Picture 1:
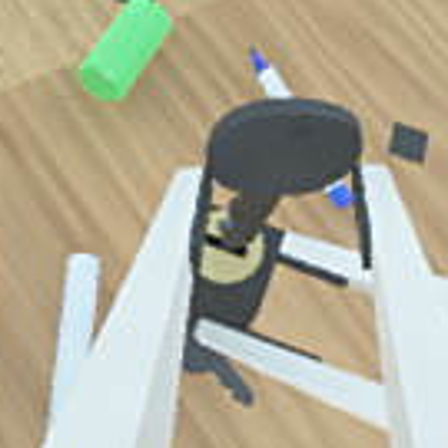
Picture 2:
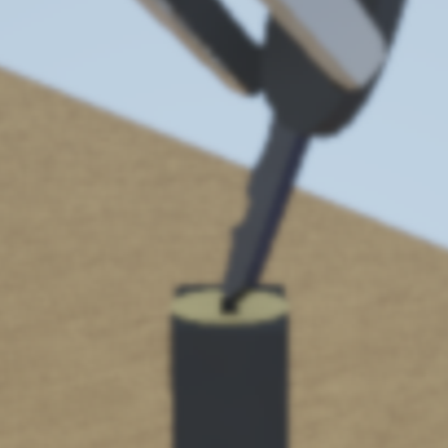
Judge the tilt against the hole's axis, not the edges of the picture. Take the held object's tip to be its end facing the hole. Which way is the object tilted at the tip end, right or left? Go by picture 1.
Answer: Left
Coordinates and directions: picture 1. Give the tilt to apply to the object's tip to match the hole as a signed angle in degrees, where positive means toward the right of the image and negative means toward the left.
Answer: +11°
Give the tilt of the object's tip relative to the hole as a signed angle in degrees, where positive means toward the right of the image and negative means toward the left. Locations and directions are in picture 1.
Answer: -11°
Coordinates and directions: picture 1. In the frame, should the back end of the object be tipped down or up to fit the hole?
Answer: down
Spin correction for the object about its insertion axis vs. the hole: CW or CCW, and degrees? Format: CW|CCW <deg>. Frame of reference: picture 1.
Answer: CW 21
